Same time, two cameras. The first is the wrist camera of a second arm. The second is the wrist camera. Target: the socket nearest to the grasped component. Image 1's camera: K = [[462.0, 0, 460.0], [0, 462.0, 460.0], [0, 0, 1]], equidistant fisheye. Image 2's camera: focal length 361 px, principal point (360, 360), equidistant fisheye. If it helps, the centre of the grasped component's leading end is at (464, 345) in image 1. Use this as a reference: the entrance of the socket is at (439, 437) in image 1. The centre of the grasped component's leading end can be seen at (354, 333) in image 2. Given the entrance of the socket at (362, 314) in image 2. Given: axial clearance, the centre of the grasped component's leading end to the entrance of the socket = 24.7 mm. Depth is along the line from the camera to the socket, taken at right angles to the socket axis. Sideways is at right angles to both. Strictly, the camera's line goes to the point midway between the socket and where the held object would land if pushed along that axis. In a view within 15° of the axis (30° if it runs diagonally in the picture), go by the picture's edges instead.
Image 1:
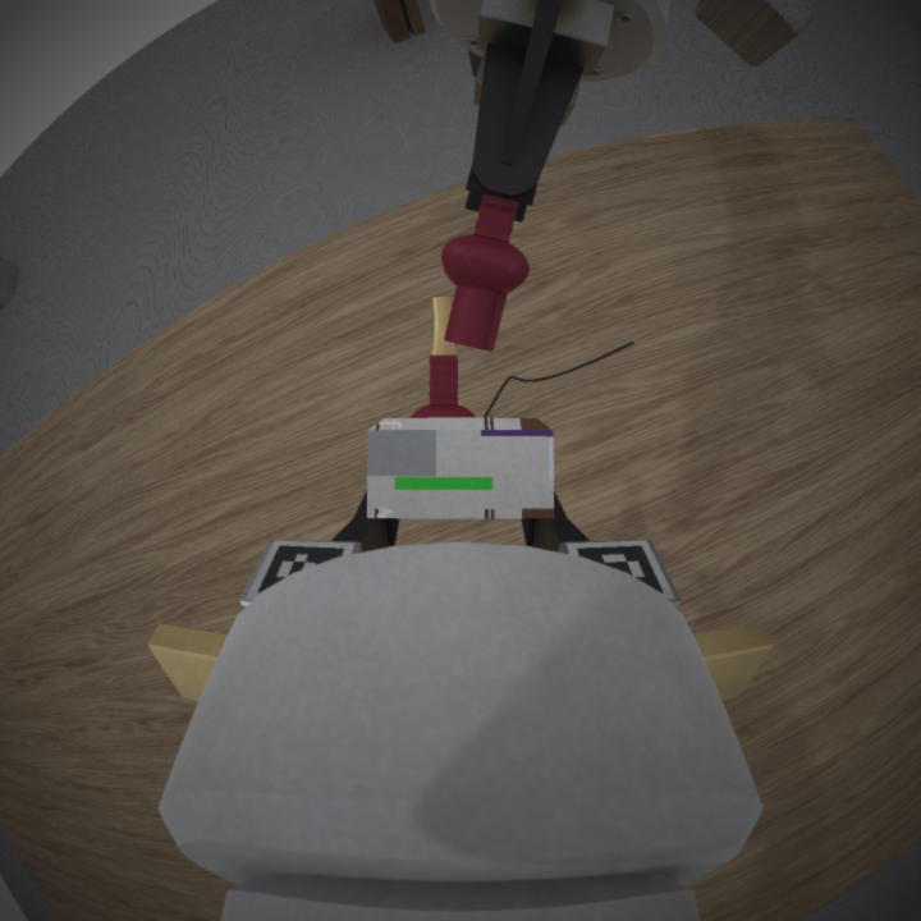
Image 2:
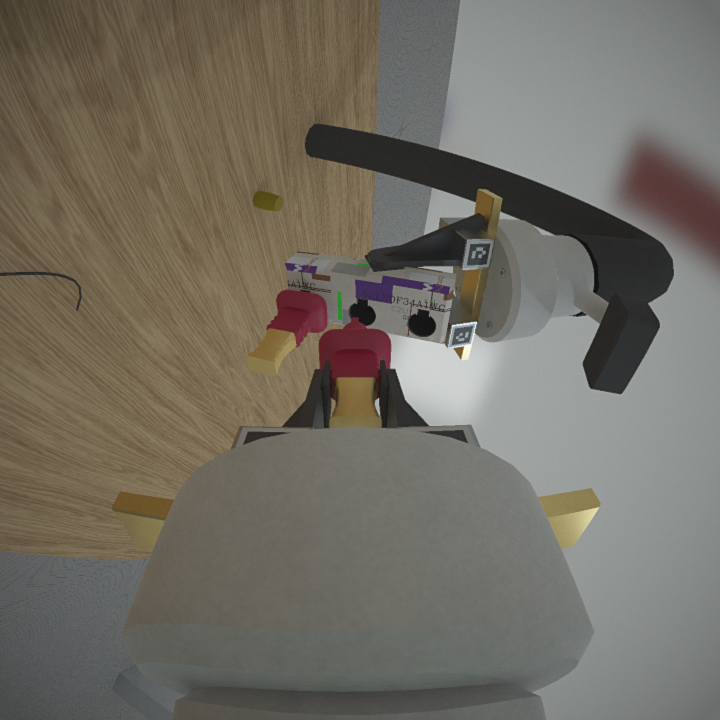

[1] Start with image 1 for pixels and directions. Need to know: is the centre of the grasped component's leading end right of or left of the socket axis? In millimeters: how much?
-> right, 6.7 mm
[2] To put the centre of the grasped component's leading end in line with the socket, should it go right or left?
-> left
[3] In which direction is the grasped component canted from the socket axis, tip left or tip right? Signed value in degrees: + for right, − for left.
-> -13
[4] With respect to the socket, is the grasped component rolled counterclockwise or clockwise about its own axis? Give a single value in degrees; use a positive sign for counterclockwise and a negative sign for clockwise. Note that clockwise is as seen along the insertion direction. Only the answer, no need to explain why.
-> 2
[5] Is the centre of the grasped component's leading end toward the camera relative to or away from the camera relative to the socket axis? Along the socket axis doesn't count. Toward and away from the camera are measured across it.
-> toward
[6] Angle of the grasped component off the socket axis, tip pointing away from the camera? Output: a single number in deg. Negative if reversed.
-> 18
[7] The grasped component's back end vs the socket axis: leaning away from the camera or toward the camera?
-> toward
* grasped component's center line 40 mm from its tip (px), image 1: (498, 206)
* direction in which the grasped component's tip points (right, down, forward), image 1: [-0.23, 0.94, 0.26]
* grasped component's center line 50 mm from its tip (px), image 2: (355, 396)
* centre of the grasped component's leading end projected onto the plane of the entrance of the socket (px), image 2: (370, 304)
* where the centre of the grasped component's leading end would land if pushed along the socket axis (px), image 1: (464, 436)
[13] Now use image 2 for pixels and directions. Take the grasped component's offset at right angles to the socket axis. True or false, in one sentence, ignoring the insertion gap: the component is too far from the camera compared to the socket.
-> False, it is not too far from the camera.
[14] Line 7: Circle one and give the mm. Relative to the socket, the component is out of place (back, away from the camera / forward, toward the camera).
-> Forward, toward the camera, 7.8 mm
